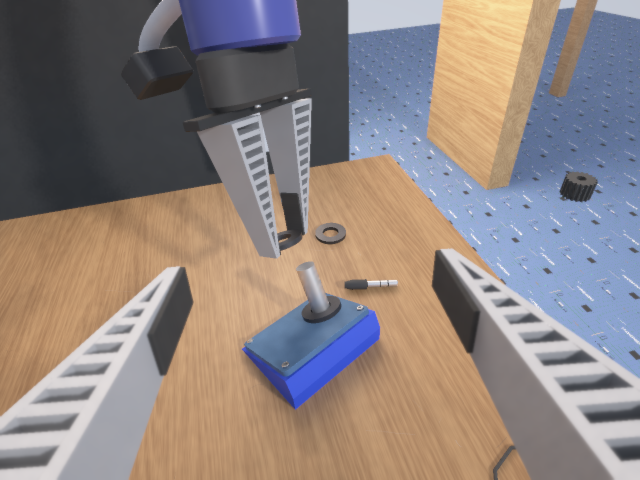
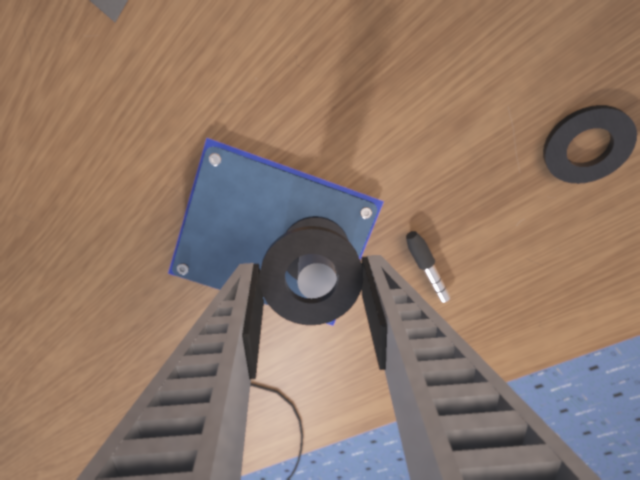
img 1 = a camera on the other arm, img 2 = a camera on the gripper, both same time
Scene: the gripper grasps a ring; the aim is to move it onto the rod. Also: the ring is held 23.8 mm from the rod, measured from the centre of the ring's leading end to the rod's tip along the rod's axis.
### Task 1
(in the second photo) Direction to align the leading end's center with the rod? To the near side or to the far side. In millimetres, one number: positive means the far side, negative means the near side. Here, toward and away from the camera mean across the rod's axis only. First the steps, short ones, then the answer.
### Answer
The second photo: leading end at (311, 274), rod at (317, 281)
The first photo: leading end at (282, 243), rod at (305, 266)
Let g be the gap along the axis, d the offset away from the second photo's camera, and s the offset to the right in the second photo
s ≈ -2.1 mm
In the second photo it looks -2.7 mm out along the axis: 0.36 g + 0.93 d + 0.02 s = -2.7
In the first photo it looks 24.5 mm out along the axis: 0.93 g - 0.24 d + 0.28 s = 24.5
Solving: g = 23.9 mm, d = -12.1 mm
Answer: 12.1
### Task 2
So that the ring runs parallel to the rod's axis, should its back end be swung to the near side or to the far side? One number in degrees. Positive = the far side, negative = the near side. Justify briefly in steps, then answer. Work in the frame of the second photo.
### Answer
If it were straight, the ring would be seen about 20° from end-on
It's seen about 22° from end-on
Its back end leans 22 - 20 = 2° to the far side, so its leading end points to the near side
Answer: -2
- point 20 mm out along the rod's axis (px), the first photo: (296, 244)
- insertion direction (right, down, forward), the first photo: [0.32, 0.89, 0.32]
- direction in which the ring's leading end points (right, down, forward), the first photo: [0.29, 0.90, 0.33]
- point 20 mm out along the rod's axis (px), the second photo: (318, 301)
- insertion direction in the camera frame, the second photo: [-0.03, -0.27, 0.96]
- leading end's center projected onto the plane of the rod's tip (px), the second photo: (310, 253)
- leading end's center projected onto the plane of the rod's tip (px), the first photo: (292, 268)
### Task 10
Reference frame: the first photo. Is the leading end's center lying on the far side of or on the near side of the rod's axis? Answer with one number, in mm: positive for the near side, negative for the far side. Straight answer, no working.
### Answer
-6.5
